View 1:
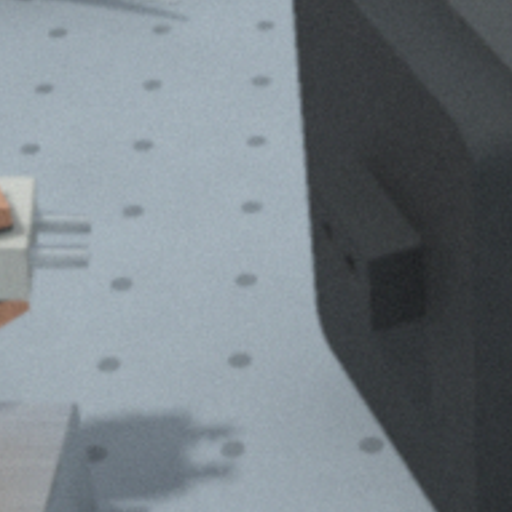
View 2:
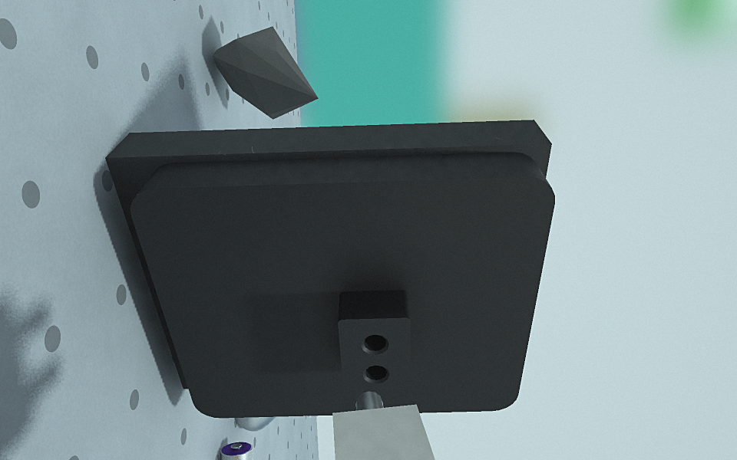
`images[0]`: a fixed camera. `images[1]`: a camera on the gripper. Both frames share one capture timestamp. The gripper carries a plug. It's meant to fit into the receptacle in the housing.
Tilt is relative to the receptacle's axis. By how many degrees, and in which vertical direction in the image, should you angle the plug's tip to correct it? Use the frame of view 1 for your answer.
16° up

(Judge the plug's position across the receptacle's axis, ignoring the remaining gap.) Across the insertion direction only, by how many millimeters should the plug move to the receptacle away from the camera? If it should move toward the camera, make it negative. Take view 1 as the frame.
-23 mm

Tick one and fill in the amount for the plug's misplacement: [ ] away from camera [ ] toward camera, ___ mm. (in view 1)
Away from camera, 23 mm

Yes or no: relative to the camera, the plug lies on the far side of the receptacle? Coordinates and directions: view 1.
Yes

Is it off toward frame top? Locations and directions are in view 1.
Yes

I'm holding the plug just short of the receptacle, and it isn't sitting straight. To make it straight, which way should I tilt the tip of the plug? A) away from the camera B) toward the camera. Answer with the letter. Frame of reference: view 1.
A

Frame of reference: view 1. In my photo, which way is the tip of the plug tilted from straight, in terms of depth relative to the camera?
Toward the camera
